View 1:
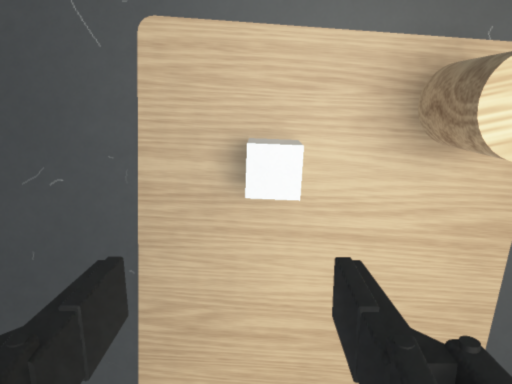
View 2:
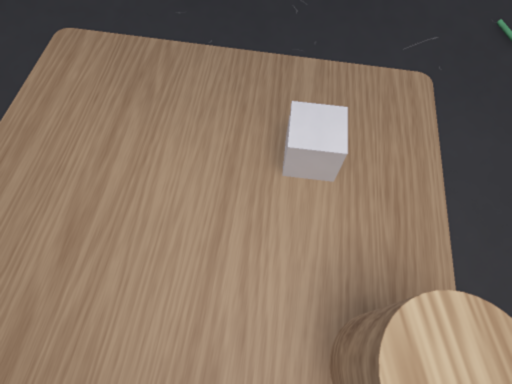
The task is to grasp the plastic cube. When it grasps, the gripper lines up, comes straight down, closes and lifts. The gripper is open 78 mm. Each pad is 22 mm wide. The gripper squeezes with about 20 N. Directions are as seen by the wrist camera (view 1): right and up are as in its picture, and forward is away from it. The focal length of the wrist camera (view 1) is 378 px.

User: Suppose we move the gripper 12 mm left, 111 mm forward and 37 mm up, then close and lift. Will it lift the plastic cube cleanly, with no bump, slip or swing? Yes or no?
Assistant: No

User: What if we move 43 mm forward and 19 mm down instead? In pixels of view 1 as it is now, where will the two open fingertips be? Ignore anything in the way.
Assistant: (156, 303) and (314, 303)

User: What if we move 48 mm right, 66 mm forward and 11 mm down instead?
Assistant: (253, 276) and (395, 277)

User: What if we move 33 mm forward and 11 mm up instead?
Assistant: (150, 245) and (318, 245)

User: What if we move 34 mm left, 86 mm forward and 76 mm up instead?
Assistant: (118, 126) and (247, 126)

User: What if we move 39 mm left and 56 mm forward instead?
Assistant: (88, 260) and (236, 260)

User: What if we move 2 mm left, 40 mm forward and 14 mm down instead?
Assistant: (150, 295) and (312, 296)

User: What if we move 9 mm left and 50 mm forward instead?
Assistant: (141, 262) and (294, 262)

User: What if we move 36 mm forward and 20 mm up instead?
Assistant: (152, 225) and (317, 225)
